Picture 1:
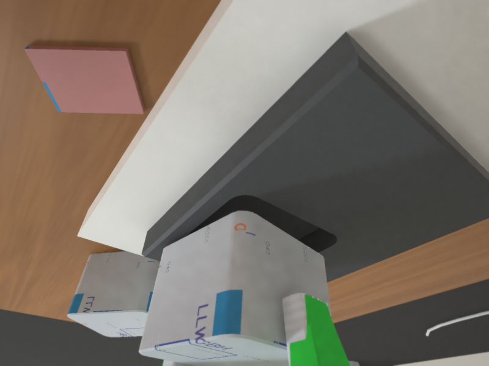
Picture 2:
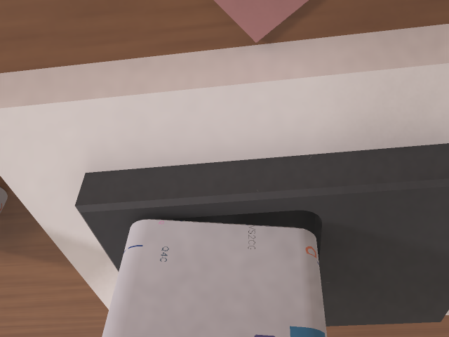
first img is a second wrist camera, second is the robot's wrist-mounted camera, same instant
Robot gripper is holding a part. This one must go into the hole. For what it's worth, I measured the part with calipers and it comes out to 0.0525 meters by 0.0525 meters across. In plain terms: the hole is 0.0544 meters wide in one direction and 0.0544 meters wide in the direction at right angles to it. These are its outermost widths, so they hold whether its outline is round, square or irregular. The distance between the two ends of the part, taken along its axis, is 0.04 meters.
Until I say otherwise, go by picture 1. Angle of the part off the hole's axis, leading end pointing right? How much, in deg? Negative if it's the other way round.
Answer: 2
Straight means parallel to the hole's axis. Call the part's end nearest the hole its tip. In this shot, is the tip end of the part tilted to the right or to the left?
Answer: It's tilted to the right.
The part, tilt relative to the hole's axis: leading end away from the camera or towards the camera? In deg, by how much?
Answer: 1° towards
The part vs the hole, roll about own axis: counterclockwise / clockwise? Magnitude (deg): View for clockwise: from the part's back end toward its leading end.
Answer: 8° clockwise
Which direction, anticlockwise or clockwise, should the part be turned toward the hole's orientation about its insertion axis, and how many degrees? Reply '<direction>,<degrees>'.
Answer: anticlockwise,8
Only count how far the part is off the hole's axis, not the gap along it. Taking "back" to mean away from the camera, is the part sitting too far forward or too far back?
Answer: too far back
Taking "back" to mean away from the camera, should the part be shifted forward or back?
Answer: forward
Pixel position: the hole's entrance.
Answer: (253, 245)
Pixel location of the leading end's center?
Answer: (243, 254)
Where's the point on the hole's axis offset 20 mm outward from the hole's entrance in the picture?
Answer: (254, 290)
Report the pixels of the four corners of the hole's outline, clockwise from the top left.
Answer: (168, 250), (241, 189), (344, 239), (261, 280)
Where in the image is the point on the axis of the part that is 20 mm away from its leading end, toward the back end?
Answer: (240, 301)
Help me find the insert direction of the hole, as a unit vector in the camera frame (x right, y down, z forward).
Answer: [0.01, -0.76, 0.65]
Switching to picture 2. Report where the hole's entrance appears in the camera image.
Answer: (235, 263)
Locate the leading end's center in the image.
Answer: (221, 269)
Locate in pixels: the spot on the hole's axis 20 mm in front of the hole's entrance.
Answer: (235, 324)
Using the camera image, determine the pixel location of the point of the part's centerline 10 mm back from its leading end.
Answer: (219, 299)
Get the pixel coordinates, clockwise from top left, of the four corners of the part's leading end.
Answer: (130, 217), (316, 228), (291, 309), (151, 300)
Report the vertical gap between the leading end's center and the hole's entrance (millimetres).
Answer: 3.5
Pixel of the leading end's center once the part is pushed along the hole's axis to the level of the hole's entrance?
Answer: (222, 260)
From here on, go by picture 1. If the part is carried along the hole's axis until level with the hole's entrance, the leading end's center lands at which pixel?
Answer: (243, 246)
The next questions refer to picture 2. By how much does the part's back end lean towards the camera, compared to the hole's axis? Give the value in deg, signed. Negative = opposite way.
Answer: 1
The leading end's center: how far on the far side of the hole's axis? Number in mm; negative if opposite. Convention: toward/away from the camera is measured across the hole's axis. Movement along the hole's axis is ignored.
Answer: -2.2
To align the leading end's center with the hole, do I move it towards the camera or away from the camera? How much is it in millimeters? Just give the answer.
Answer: 2.2 mm away
